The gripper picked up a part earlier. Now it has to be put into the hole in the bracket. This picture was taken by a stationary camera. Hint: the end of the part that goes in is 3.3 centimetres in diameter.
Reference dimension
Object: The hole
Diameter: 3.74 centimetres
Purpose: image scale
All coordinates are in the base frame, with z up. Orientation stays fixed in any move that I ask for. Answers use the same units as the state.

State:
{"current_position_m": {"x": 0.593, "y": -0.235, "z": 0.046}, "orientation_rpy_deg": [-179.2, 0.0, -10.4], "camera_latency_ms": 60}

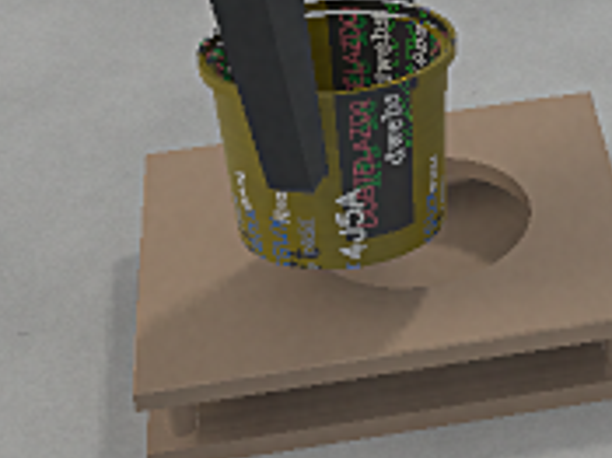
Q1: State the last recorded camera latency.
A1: 60 ms

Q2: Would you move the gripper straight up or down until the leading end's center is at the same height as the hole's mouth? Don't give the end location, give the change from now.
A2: {"x": 0.000, "y": 0.000, "z": -0.010}
